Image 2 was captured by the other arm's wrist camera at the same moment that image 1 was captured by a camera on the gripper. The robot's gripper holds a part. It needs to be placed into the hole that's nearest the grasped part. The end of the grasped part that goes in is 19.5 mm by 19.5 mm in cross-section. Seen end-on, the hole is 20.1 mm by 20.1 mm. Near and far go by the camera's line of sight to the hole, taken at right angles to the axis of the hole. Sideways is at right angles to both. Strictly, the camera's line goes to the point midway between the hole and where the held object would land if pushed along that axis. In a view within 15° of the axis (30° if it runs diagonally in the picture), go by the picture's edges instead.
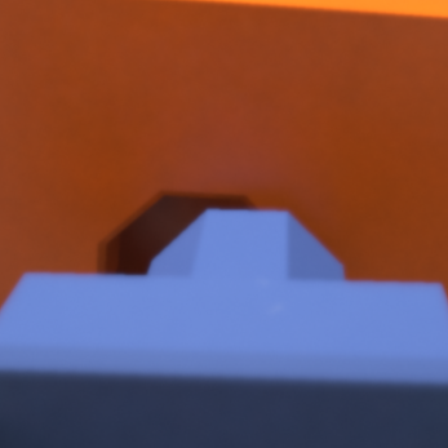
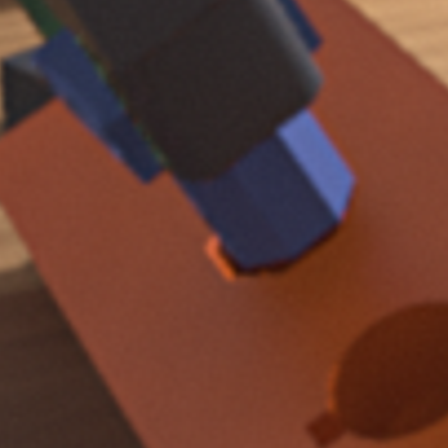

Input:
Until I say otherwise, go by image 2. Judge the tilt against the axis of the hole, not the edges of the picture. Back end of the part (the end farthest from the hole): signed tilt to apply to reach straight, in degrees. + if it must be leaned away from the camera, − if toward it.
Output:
-3.8°
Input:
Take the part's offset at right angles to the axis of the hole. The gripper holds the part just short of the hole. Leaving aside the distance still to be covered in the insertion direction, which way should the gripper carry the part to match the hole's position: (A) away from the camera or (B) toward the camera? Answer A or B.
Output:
A
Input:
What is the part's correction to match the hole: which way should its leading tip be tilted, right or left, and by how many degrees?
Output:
Left, 1.8 degrees
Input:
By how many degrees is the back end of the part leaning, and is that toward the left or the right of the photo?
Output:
1.8°, toward the left.
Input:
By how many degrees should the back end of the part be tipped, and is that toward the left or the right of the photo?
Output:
1.8°, toward the right.
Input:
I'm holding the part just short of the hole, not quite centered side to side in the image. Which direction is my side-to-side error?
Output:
Rightward.
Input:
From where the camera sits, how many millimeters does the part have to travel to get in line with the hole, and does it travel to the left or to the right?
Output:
1.4 mm, to the left
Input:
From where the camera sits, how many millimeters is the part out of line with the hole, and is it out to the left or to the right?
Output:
1.4 mm, to the right
